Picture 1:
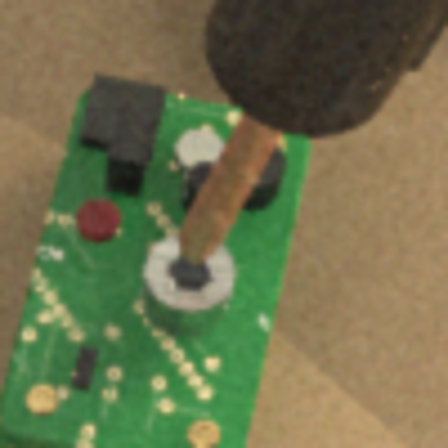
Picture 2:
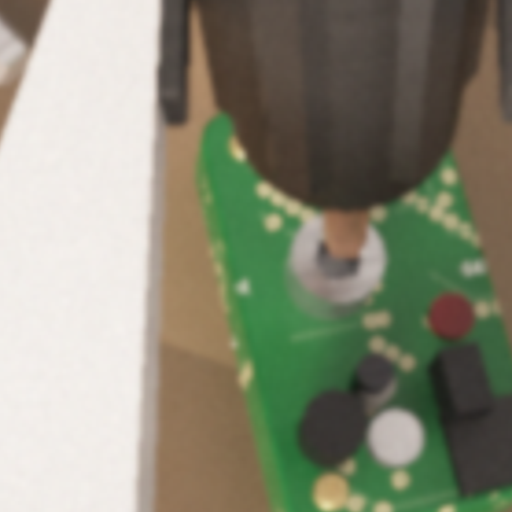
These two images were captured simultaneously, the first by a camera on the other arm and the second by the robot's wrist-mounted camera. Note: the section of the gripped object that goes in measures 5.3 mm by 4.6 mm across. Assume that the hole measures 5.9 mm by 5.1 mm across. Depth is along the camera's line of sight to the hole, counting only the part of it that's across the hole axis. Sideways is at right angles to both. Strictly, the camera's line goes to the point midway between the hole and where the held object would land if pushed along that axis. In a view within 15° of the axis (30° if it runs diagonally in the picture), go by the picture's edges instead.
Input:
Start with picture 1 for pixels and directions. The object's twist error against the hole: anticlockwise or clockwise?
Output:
The twist error is clockwise.
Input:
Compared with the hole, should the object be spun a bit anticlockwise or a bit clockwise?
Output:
anticlockwise
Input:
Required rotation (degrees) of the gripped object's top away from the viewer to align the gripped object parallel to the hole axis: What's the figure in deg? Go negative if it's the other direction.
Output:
0
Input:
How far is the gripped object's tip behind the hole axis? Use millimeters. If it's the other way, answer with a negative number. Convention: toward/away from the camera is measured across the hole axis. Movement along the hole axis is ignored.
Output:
0.0
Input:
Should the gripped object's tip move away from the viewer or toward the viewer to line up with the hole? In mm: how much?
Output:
0.0 mm
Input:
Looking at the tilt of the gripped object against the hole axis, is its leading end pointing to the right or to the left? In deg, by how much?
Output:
left, 9°
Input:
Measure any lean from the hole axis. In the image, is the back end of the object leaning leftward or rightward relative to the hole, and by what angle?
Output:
Rightward, 9°
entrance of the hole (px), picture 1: (190, 271)
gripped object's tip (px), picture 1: (195, 246)
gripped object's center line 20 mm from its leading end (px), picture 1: (239, 165)
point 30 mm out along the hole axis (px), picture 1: (217, 140)
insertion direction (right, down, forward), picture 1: [0.01, 0.37, 0.93]
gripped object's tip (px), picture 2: (346, 240)
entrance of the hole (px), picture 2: (338, 256)
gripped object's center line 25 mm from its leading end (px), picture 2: (345, 169)
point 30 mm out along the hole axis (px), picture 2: (380, 164)
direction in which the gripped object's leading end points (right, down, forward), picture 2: [-0.02, 0.43, 0.90]
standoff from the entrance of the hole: 6.0 mm
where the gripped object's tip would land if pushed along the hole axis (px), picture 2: (338, 257)
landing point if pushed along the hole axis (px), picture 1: (190, 271)
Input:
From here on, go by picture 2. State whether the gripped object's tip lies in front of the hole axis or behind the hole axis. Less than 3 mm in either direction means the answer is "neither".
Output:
neither
